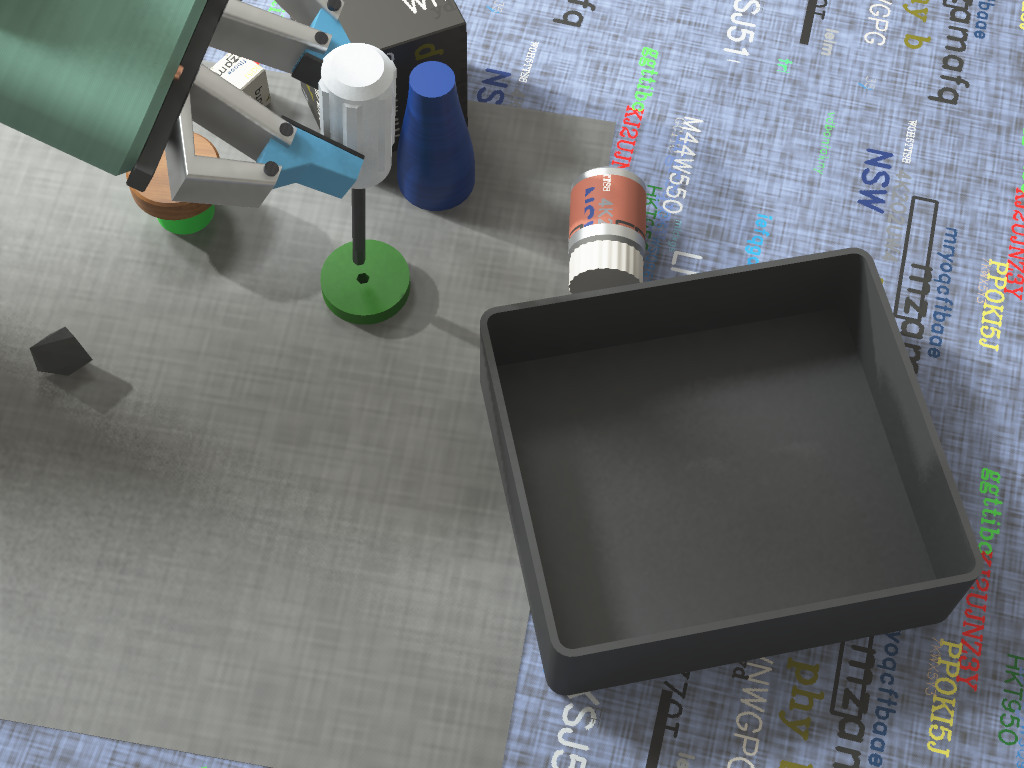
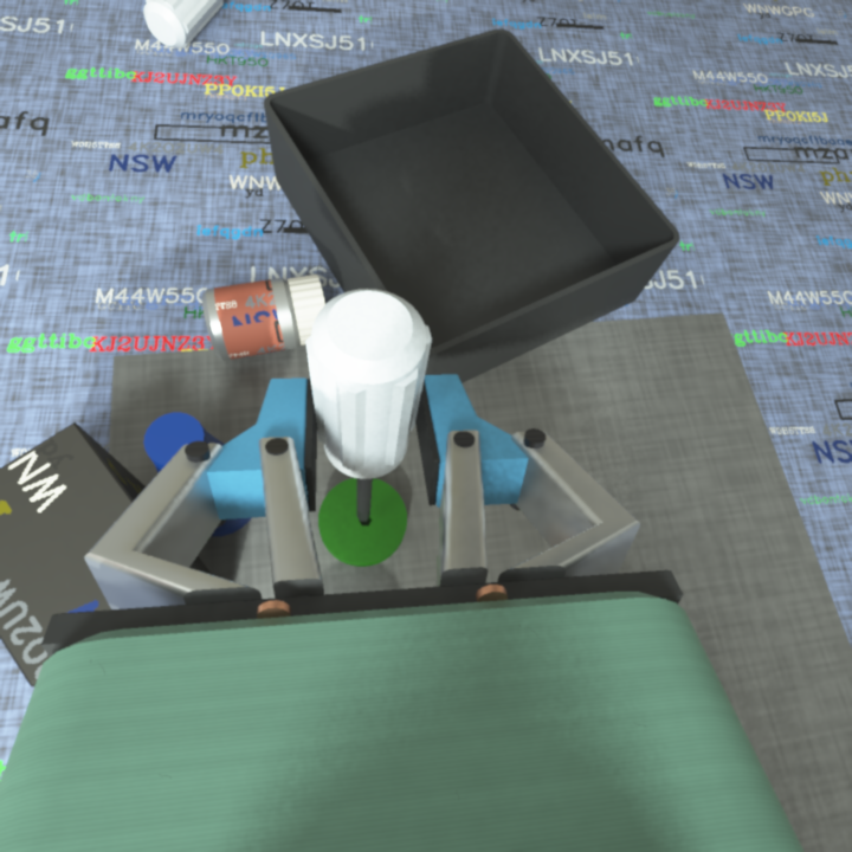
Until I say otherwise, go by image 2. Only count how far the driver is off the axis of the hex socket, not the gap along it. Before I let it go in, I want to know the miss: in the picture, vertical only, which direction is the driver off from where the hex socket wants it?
Down
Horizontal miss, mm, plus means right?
-0.8 mm
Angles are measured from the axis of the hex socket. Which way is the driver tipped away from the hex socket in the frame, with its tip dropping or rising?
dropping
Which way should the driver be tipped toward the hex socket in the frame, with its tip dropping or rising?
rising
